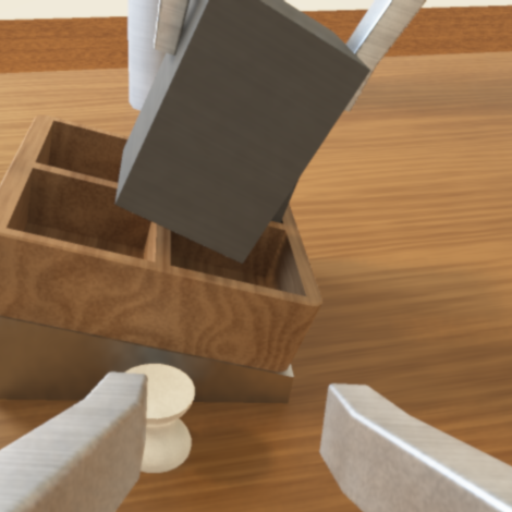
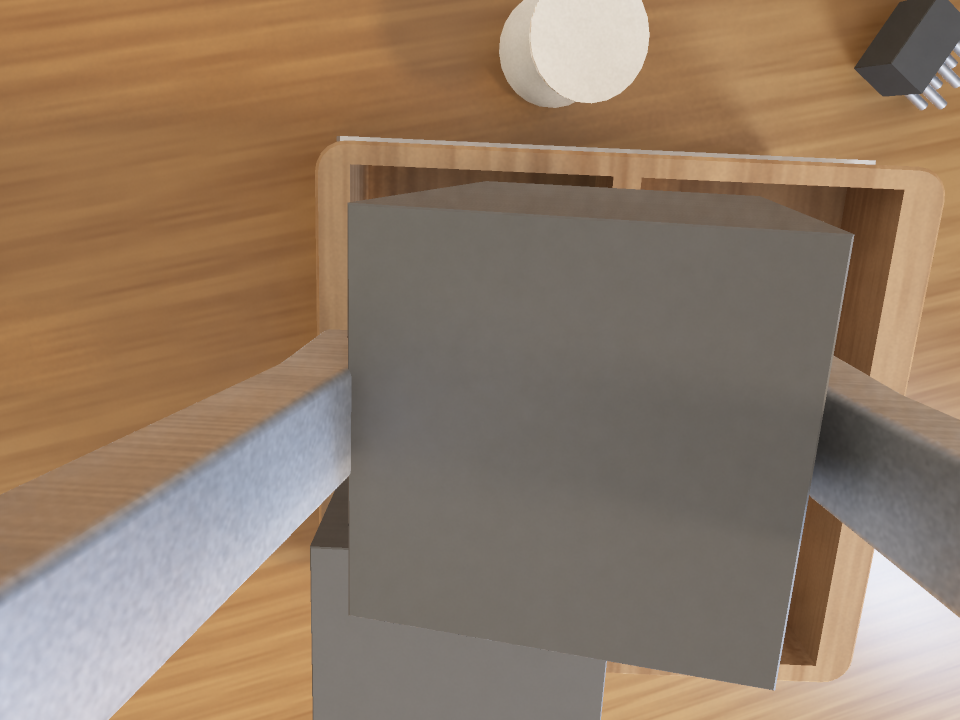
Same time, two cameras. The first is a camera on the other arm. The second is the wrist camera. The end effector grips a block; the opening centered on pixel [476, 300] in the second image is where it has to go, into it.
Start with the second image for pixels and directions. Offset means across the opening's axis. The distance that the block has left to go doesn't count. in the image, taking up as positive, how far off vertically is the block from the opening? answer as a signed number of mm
-1.9 mm
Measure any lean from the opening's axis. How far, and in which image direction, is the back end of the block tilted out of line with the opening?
12° to the left
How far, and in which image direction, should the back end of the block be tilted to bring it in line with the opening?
12° to the right
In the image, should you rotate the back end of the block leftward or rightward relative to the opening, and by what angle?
Rightward, 12°
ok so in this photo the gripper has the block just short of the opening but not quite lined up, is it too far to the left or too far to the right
too far to the right
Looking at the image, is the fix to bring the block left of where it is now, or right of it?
The fix is to bring it left.
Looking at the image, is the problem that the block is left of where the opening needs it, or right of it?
It's right of it.
